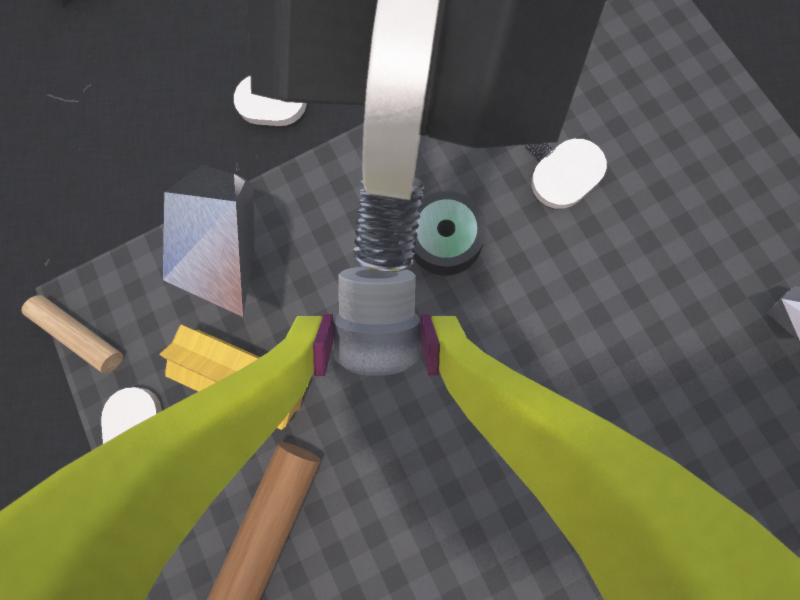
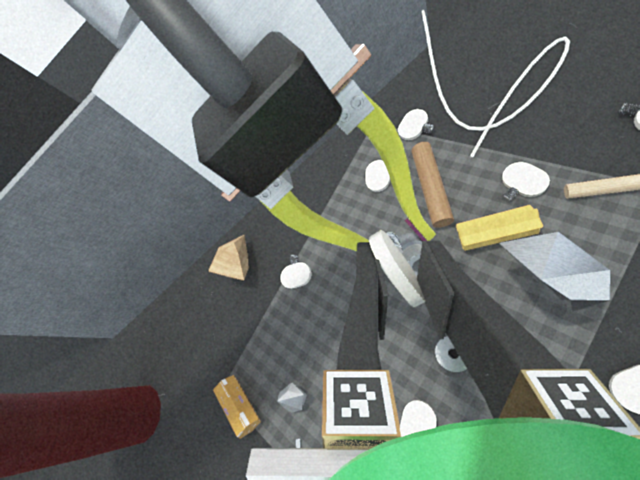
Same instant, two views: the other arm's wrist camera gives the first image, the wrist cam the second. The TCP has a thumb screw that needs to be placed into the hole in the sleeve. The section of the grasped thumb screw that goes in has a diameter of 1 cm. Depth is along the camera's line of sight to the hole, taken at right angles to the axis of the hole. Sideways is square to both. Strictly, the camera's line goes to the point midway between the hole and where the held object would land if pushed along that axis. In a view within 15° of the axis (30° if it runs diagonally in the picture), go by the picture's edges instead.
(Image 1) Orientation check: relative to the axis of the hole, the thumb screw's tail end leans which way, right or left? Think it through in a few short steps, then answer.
Tip at [382, 260]
30 mm back along its center line: [409, 58]
If it were straight, that would be at [383, 59]
The difference has a component of 24.0 px right
At about 7.05 px/mm, that's 24.0 / 7.05 = 3.4 mm
Its tail end leans asin(3.4 / 30) = 7° that way, so its tip points left
Final answer: right
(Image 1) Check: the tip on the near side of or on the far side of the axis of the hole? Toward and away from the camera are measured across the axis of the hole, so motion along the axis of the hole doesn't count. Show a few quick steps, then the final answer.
Image 1: tip at [382, 260], hole at [377, 273]
Image 2: tip at [388, 239], hole at [420, 265]
Let g be the gap along the axis, d the offset away from image 1's camera, and s the offset to the right in image 1
s ≈ 1.2 mm
In image 1 it looks 2.1 mm out along the axis: 0.97 g + 0.22 d = 2.1
In image 2 it looks -20.5 mm out along the axis: 0.73 g + 0.68 d + 0.06 s = -20.5
Solving: g = 11.9 mm, d = -43.1 mm
Final answer: near side
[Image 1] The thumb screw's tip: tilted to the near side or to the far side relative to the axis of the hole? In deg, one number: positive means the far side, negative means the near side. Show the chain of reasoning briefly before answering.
If it were straight, the thumb screw would be seen about 79° from end-on
It's seen about 69° from end-on
Its tail end leans 79 - 69 = 10° to the near side, so its tip points to the far side
Final answer: 10
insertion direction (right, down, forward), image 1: [-0.01, 0.96, 0.28]
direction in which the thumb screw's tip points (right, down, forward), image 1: [-0.13, 0.89, 0.43]
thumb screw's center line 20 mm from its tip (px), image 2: [395, 260]
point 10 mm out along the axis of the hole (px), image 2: [427, 275]
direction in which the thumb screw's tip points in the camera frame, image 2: [0.03, -0.51, 0.86]
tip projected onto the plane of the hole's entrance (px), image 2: [381, 228]
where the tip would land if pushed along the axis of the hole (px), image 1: [382, 331]
